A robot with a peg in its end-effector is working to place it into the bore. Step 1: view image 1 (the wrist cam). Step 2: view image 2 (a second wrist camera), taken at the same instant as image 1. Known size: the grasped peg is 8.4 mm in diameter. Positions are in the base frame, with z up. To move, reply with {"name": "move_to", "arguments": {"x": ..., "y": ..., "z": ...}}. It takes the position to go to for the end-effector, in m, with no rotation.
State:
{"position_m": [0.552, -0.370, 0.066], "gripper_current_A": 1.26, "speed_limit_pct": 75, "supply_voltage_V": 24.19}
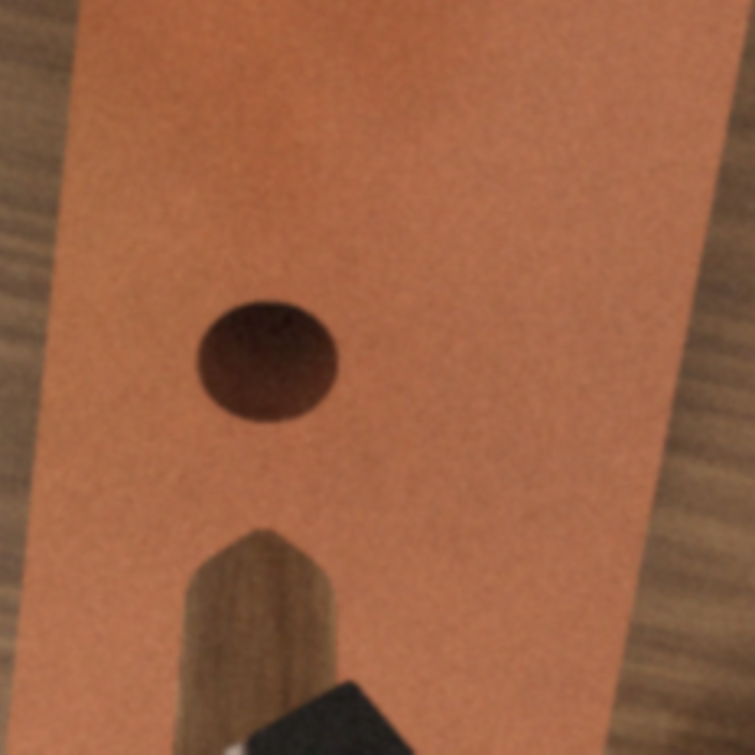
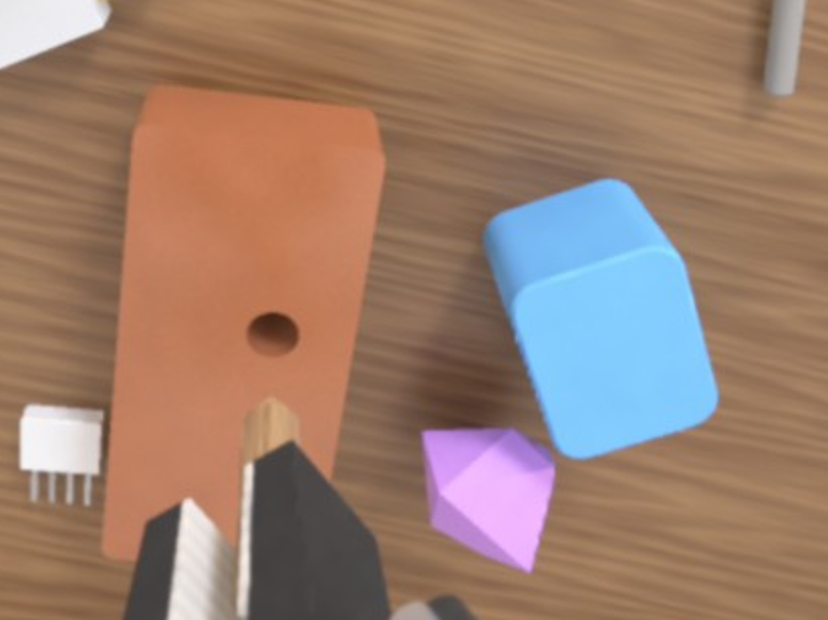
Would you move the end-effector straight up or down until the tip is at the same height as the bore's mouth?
{"name": "move_to", "arguments": {"x": 0.552, "y": -0.370, "z": 0.046}}
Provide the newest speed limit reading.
75%
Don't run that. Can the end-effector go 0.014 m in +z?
{"name": "move_to", "arguments": {"x": 0.552, "y": -0.370, "z": 0.080}}
